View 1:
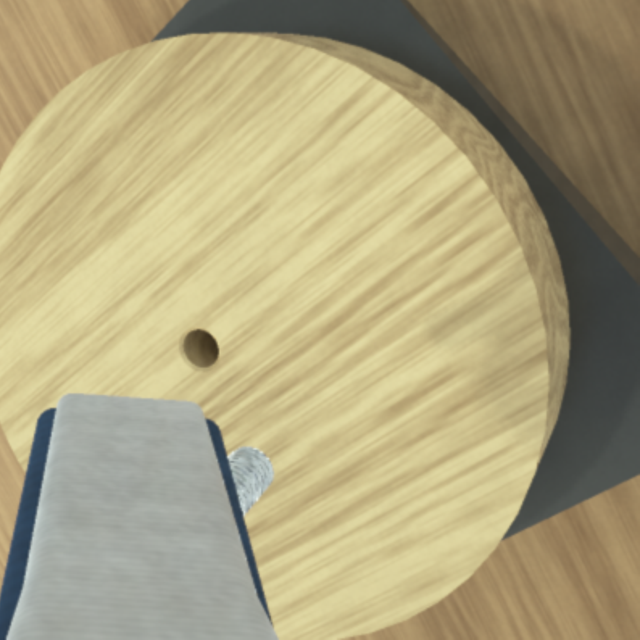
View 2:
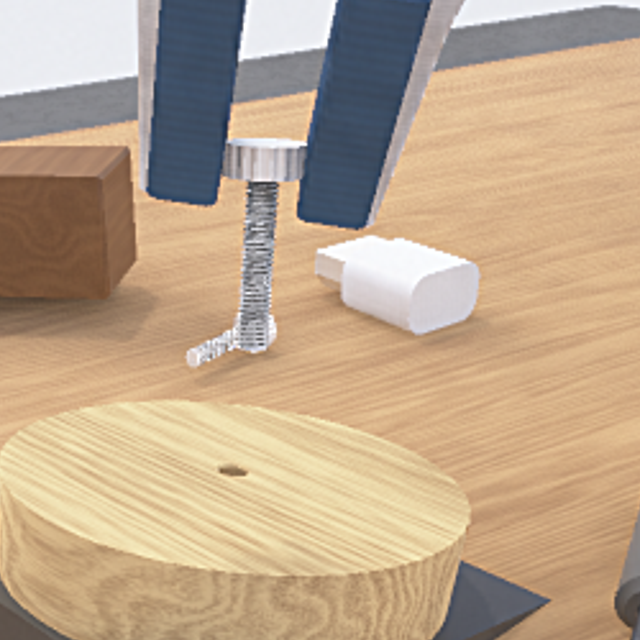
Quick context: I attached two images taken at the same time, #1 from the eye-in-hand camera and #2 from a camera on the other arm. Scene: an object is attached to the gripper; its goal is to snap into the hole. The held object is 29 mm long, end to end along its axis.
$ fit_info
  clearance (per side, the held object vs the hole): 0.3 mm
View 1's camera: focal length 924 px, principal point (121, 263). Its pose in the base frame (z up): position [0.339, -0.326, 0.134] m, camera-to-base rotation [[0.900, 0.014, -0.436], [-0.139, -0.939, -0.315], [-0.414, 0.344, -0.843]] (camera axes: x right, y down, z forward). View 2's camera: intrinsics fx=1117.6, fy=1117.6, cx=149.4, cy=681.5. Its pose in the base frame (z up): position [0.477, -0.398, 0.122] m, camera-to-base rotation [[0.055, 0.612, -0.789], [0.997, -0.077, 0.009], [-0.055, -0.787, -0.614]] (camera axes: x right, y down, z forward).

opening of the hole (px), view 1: (199, 349)
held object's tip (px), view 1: (252, 467)
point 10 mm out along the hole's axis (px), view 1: (163, 370)
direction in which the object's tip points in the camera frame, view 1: [0.52, -0.26, 0.81]
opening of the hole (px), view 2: (233, 469)
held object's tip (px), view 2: (251, 348)
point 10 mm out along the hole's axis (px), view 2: (240, 416)
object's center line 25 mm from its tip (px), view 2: (263, 171)
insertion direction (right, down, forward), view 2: [-0.08, 0.85, 0.51]
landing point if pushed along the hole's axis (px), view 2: (230, 511)
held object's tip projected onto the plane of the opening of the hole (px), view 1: (340, 385)
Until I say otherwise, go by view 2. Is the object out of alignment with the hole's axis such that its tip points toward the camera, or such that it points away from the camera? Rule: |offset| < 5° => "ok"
ok
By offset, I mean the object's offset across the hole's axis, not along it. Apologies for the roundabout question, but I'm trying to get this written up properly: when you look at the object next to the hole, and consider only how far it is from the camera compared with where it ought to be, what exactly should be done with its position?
Move it farther from the camera
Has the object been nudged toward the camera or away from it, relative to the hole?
Toward it
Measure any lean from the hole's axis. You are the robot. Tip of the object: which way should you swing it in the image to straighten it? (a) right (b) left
b
